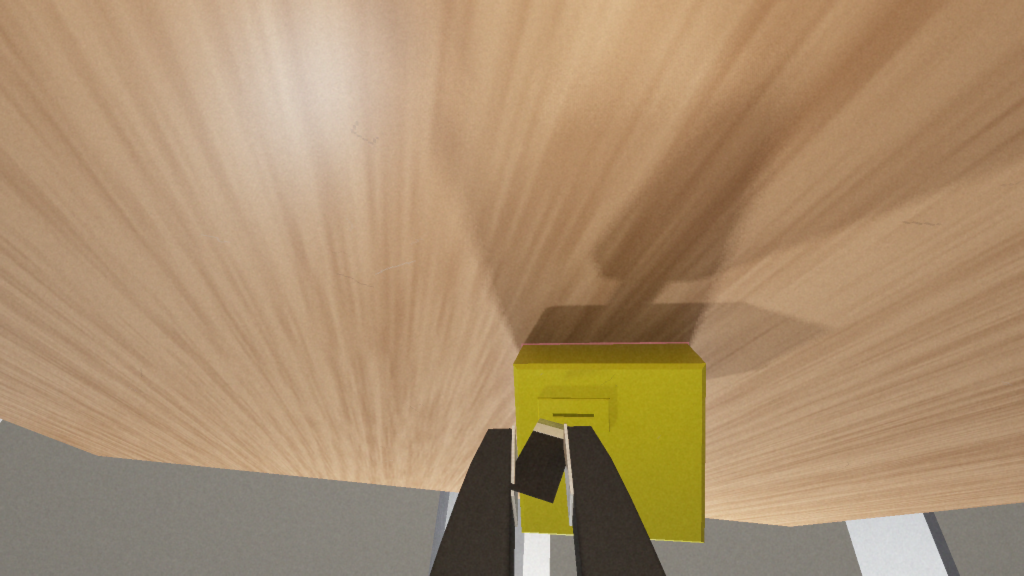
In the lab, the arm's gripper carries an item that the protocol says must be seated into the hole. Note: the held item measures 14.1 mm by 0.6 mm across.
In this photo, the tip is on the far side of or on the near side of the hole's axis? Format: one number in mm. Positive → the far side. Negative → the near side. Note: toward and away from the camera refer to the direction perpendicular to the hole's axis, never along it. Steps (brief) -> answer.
Tip at (558, 423), hole at (573, 415)
Gap along the axis ≈ 3.3 mm
Pushed straight in, it lands at (559, 420)
Its miss has a component of 6.2 px to the far side
Scale that way ≈ 2.6 px/mm
Offset = 6.2 / 2.6 = 2.4 mm
Answer: 2.4
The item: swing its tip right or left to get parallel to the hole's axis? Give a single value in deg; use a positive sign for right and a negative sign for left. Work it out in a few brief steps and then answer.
Tip at (558, 423)
30 mm back along its center line: (539, 467)
If it were straight, that would be at (553, 468)
The difference has a component of 14.1 px left
At about 3.44 px/mm, that's 14.1 / 3.44 = 4.1 mm
Its back end leans asin(4.1 / 30) = 8° that way, so its tip points right
Answer: -8
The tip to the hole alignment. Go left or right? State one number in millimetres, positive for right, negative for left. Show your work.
Tip at (558, 423), hole at (573, 415)
Gap along the axis ≈ 3.3 mm
Pushed straight in, it lands at (559, 420)
Its miss has a component of 13.9 px left
Scale that way ≈ 2.77 px/mm
Offset = 13.9 / 2.77 = 5.0 mm
Answer: 5.0
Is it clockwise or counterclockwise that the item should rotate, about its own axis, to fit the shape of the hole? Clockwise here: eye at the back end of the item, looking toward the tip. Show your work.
Across its tip, its midline runs from (539, 418) to (577, 429)
Matched to the hole, that would run from (539, 422) to (578, 425)
So it's rolled about 12° clockwise
Answer: Counterclockwise
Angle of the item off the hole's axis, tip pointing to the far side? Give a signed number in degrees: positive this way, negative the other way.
-1
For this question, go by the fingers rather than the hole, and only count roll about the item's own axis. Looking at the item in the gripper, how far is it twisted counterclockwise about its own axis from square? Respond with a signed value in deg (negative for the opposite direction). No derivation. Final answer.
-12
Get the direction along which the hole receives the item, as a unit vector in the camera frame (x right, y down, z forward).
[0.15, -0.13, 0.98]
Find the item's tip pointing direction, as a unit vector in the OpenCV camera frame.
[0.28, -0.13, 0.95]
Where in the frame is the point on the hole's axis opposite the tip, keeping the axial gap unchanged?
(573, 419)
